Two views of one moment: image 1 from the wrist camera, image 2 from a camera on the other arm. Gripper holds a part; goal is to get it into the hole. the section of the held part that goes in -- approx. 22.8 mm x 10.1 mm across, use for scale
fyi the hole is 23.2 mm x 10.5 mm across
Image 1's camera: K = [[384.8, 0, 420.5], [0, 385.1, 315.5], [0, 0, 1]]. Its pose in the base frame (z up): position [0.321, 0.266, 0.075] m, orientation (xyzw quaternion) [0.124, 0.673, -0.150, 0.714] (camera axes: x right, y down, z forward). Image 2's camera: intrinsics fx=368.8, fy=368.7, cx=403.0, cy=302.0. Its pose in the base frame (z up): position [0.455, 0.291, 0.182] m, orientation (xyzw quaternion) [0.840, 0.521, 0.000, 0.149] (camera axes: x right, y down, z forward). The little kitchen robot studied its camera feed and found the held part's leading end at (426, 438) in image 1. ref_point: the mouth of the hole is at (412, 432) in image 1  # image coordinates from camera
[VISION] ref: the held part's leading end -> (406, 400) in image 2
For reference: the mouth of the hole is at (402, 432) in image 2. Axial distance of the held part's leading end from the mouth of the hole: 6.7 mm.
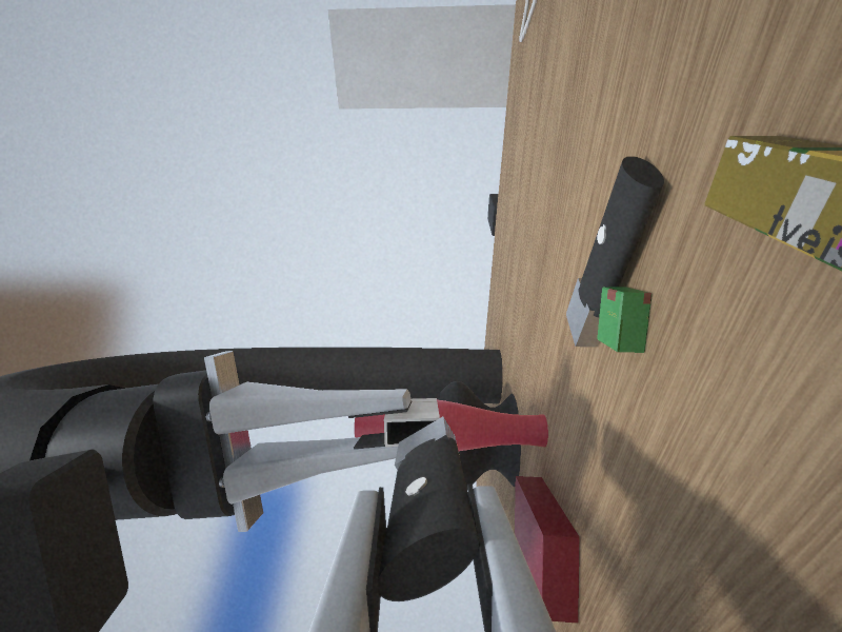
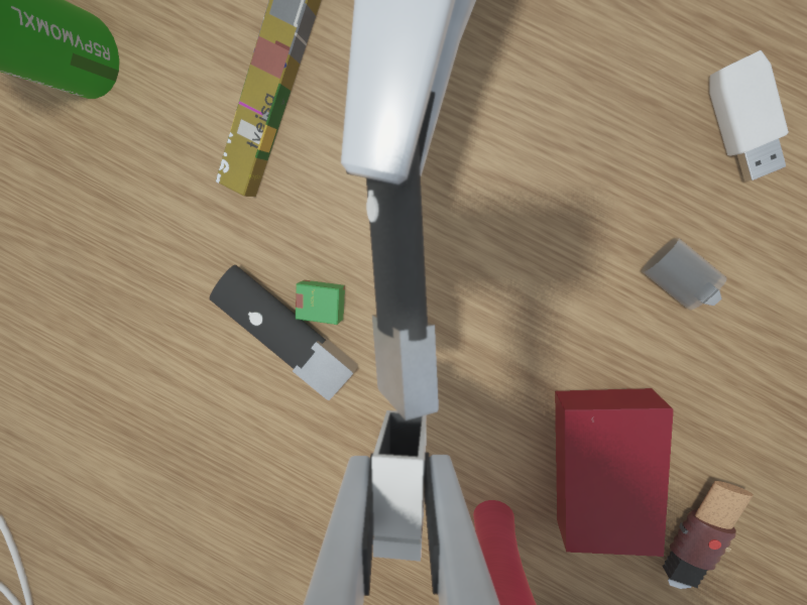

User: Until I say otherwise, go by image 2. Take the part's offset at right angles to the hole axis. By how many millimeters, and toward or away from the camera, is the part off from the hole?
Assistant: 6.5 mm away from the camera.
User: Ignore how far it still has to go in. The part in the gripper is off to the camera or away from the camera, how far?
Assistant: Away from the camera, 6.5 mm.
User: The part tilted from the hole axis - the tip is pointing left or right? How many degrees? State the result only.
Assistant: Right, 4 deg
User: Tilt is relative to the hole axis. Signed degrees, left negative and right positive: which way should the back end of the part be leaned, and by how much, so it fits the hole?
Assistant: +4°
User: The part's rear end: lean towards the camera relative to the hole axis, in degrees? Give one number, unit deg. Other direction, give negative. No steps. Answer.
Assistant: 1
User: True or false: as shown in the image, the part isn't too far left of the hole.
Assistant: True
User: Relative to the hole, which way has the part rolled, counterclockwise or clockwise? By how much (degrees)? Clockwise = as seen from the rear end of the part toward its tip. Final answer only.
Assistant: Counterclockwise, 29 deg
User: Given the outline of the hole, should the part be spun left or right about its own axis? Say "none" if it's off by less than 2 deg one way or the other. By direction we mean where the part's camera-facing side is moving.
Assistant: Left
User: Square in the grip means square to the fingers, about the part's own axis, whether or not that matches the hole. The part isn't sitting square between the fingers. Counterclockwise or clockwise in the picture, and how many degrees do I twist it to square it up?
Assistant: Clockwise, 29°
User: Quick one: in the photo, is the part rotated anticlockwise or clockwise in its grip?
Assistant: It's rotated anticlockwise in its grip.
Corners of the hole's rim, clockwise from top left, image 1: (386, 422), (437, 420), (437, 442), (387, 444)
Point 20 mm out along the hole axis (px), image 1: (411, 451)
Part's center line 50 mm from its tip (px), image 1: (427, 492)
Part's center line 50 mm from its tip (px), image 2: (395, 233)
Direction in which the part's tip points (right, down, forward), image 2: [0.06, 0.98, 0.19]
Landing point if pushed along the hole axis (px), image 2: (405, 421)
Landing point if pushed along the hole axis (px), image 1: (426, 432)
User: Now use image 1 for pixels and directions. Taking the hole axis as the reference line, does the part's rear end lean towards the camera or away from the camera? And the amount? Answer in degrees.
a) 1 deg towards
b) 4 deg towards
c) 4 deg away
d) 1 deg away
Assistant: b
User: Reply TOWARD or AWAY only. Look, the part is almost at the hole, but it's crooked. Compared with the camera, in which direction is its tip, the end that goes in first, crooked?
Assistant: AWAY
